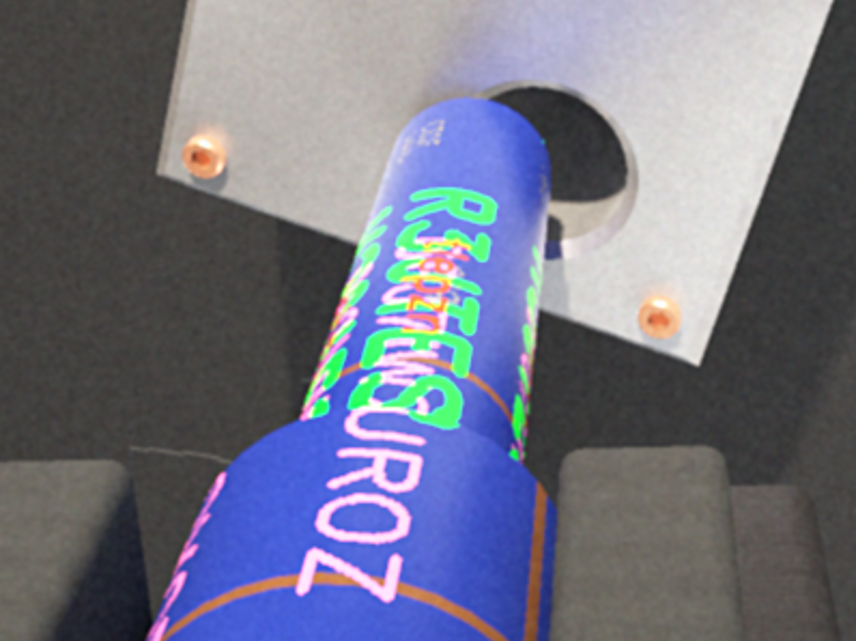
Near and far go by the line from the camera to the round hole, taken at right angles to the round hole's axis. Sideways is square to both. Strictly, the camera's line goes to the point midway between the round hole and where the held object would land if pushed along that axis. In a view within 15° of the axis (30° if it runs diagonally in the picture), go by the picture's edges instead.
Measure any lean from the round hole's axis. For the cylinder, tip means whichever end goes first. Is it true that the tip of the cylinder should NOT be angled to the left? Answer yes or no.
yes
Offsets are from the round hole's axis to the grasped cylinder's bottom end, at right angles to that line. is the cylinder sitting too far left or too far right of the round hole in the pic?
too far left
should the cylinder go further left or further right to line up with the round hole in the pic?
further right
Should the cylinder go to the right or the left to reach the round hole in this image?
The right
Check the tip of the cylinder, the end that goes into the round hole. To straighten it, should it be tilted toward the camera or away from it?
Toward the camera
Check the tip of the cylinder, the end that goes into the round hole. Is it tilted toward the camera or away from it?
Away from it
